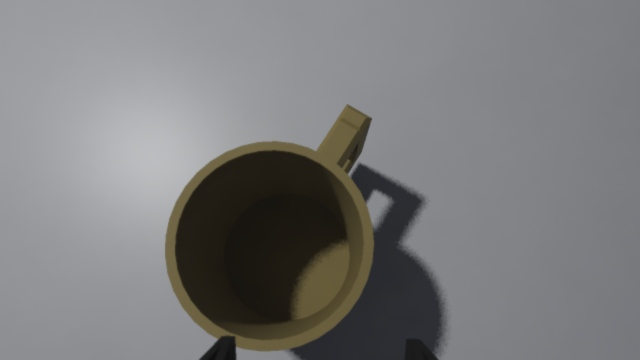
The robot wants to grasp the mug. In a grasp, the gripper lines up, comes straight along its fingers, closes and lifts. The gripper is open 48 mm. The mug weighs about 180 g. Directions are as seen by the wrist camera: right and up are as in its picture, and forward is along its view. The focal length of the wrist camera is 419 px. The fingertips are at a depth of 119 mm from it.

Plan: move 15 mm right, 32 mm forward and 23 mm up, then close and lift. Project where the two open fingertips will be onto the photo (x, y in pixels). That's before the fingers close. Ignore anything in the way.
(294, 247) and (427, 249)

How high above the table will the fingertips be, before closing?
73 mm

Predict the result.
It's held firmly, and lifts cleanly.

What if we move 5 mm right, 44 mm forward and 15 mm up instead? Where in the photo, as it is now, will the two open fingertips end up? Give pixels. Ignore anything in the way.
(272, 263) and (395, 265)

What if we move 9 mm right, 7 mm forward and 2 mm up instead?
(269, 333) and (428, 335)

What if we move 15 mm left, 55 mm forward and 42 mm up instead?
(225, 192) and (341, 194)

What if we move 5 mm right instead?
(253, 348) and (422, 350)
